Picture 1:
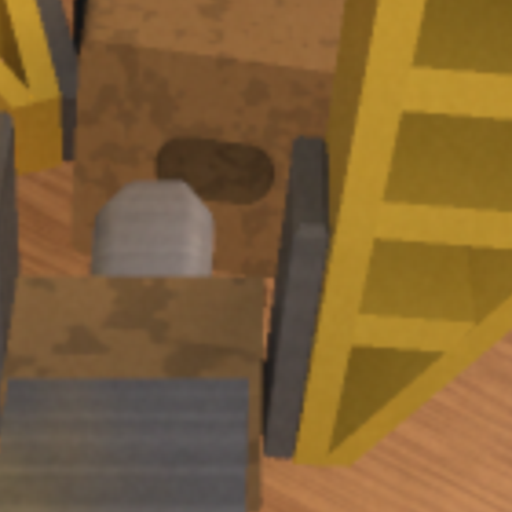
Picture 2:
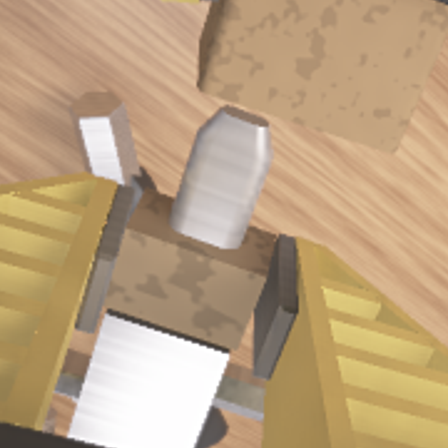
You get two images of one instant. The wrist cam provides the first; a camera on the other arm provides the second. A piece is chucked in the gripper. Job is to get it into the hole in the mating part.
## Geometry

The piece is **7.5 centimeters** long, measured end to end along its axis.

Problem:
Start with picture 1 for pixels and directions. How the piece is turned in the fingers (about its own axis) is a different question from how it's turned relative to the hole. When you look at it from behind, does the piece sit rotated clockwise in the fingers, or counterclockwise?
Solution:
counterclockwise
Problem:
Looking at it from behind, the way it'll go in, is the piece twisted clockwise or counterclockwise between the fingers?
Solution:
counterclockwise
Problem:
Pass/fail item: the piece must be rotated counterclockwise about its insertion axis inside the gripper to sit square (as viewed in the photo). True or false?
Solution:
False
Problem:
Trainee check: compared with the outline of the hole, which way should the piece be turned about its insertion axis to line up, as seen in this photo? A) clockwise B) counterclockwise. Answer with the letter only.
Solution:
A
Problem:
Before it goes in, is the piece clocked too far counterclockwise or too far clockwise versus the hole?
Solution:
counterclockwise
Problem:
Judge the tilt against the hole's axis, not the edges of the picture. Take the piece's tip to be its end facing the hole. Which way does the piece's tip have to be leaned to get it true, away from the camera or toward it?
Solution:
Away
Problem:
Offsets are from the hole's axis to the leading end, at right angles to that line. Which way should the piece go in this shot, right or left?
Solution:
It should go right.
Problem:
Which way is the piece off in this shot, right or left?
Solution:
It's off to the left.
